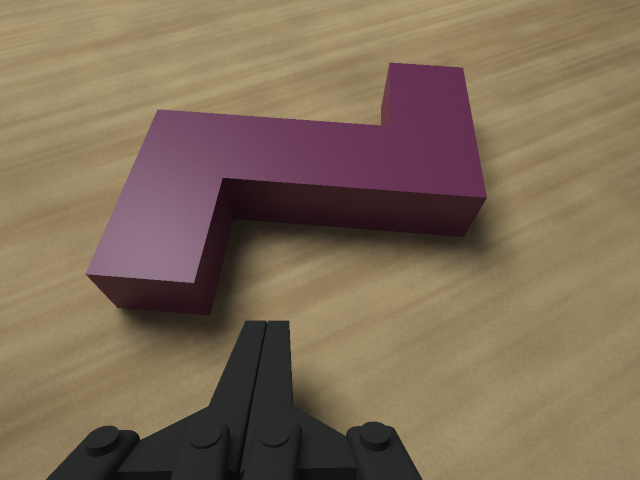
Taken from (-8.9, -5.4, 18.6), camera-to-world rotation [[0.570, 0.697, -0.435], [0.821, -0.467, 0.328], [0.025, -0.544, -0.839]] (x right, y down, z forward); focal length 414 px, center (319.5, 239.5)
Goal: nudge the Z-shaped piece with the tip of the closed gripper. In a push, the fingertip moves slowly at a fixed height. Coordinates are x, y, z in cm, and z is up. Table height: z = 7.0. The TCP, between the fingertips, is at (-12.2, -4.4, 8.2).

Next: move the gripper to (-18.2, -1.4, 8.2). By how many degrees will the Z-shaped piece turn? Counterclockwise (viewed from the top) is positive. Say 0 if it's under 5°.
-17

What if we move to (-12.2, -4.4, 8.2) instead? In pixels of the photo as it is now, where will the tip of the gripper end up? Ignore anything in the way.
(267, 352)

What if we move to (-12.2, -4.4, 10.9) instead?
(257, 311)

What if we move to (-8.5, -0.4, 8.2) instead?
(480, 386)
